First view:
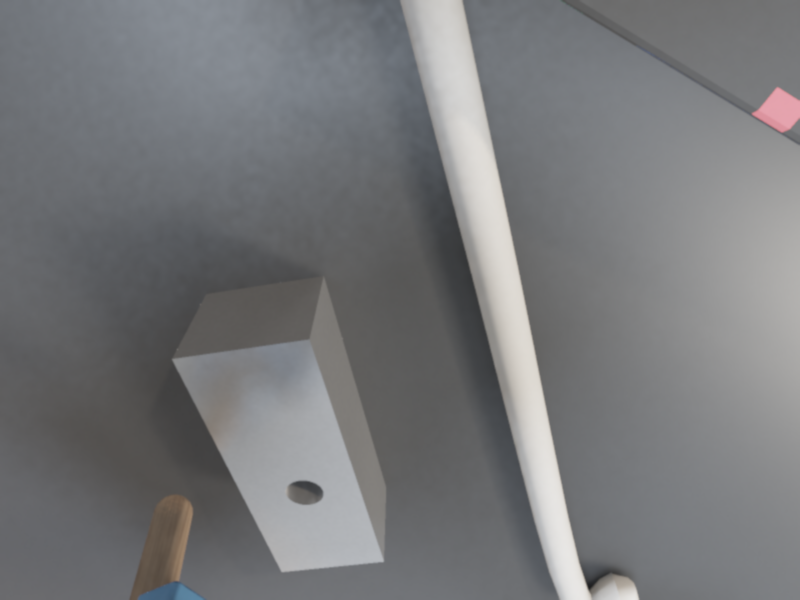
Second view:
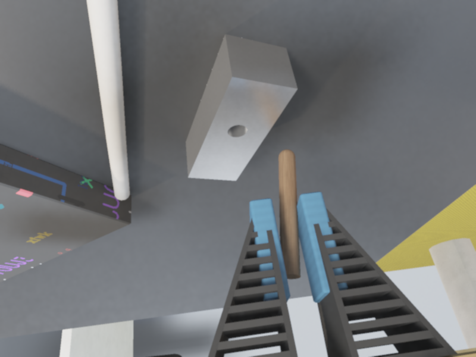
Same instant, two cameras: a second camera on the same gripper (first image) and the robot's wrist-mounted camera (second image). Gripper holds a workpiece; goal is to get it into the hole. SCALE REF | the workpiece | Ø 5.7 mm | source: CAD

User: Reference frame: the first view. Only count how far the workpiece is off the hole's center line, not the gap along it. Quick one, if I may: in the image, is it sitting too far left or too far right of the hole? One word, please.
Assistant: left

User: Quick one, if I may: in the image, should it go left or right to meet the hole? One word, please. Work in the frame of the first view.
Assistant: right

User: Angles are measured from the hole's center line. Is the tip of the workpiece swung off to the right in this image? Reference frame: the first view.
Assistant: No.

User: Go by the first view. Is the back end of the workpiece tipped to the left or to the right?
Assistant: right

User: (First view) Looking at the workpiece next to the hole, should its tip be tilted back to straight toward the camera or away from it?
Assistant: Its tip should be tilted back toward the camera.

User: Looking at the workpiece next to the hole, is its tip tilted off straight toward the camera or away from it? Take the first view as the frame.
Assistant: Its tip is tilted off away from the camera.

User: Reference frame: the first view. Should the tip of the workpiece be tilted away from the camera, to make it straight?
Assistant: No
